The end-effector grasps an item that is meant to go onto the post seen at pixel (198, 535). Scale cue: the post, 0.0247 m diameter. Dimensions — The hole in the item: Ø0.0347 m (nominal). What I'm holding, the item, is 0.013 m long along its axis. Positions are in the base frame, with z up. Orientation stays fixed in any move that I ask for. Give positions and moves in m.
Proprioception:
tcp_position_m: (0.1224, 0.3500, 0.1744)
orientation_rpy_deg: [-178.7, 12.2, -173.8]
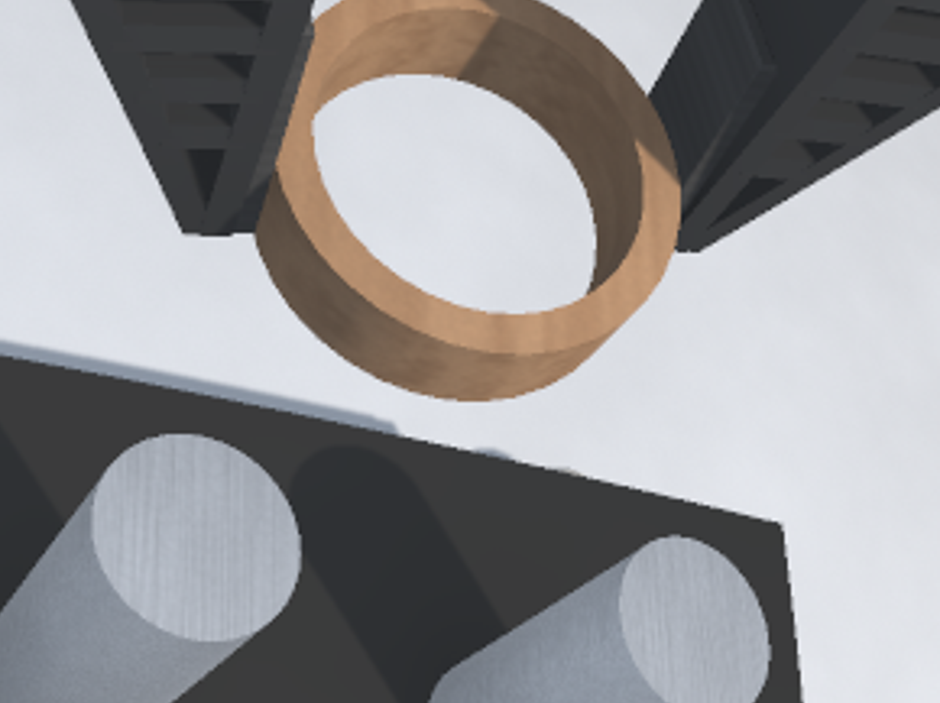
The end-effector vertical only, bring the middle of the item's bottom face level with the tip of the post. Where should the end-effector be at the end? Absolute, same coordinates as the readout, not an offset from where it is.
(0.1224, 0.3500, 0.1441)
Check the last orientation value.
[-178.7, 12.2, -173.8]
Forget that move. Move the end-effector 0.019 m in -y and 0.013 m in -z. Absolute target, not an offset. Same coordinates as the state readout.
(0.1224, 0.3310, 0.1614)
